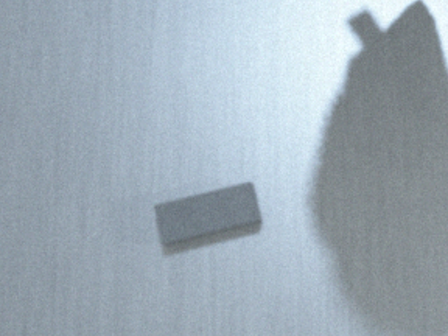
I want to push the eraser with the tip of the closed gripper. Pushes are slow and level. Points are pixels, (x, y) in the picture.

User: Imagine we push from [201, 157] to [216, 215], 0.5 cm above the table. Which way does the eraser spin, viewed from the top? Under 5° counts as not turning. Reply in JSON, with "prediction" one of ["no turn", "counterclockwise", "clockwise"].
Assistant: {"prediction": "clockwise"}
